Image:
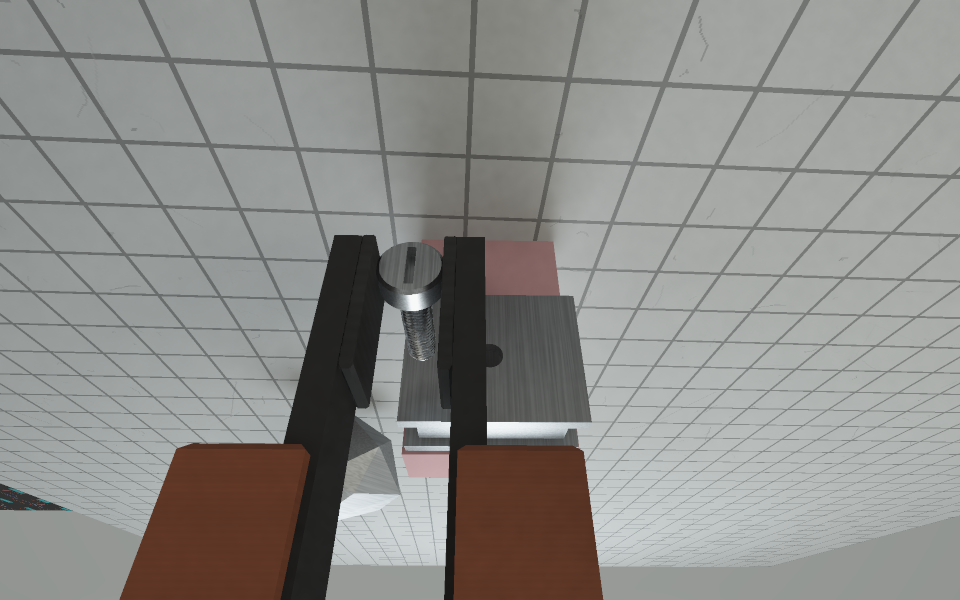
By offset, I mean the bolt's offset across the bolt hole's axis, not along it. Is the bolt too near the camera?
Yes
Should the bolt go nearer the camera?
No
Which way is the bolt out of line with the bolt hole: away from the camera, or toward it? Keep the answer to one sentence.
It is out of line toward the camera.
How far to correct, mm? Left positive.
-14.9 mm
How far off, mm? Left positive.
14.9 mm
